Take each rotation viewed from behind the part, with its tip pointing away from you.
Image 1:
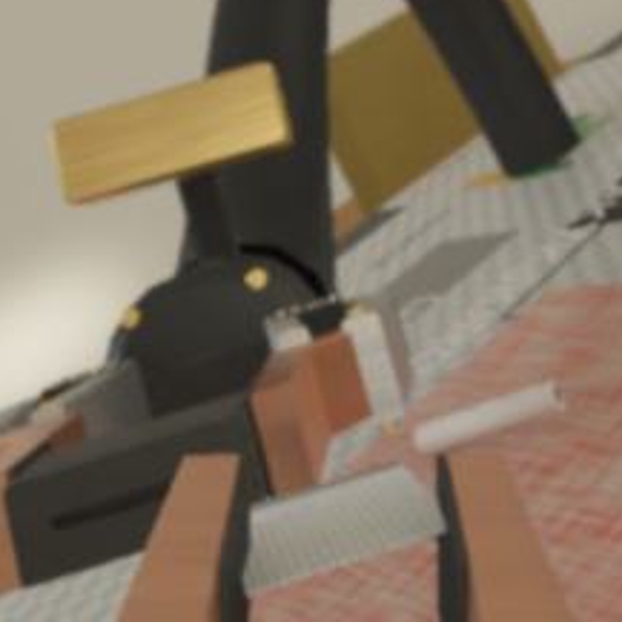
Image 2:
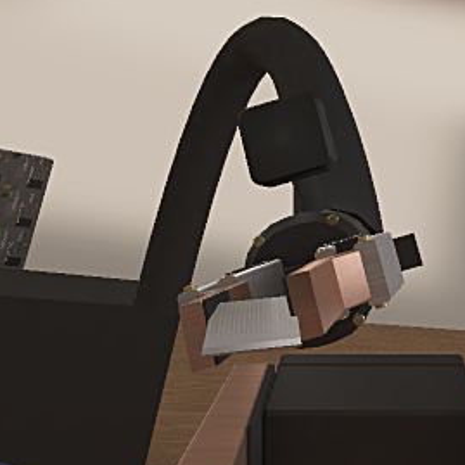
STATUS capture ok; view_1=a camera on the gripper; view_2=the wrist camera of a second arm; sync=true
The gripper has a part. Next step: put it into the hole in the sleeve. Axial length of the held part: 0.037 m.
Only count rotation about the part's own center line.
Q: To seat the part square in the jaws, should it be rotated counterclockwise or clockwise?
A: Clockwise
